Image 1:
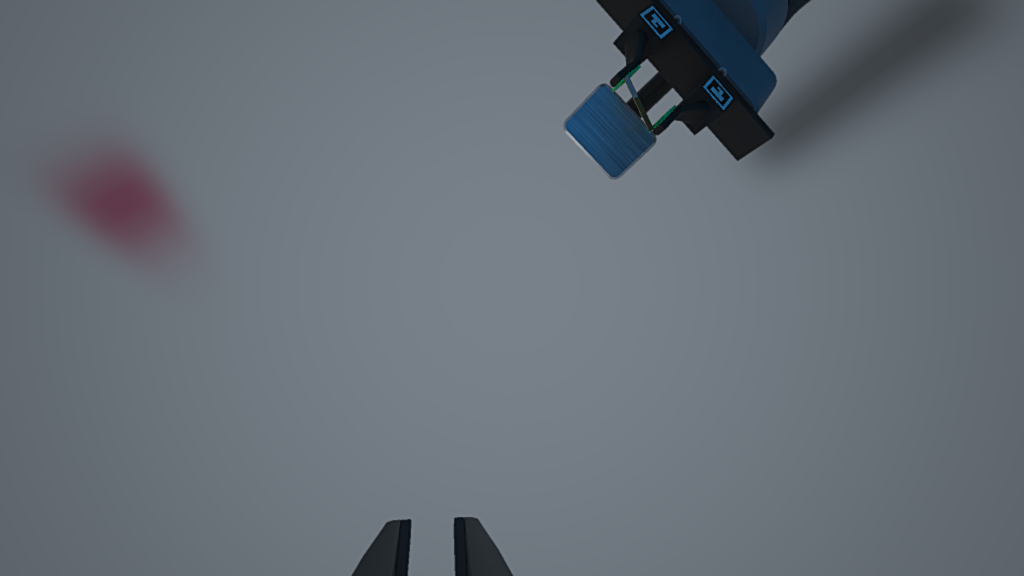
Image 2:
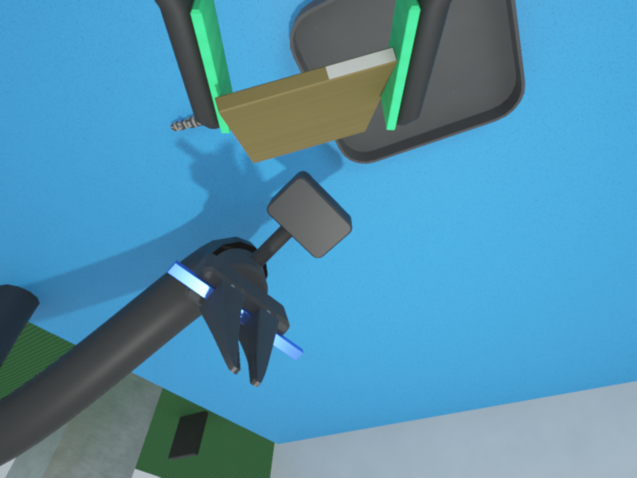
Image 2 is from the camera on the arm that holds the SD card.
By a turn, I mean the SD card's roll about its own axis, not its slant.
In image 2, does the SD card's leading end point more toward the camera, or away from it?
away
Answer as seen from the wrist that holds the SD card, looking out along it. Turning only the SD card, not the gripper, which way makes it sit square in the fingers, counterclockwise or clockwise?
clockwise
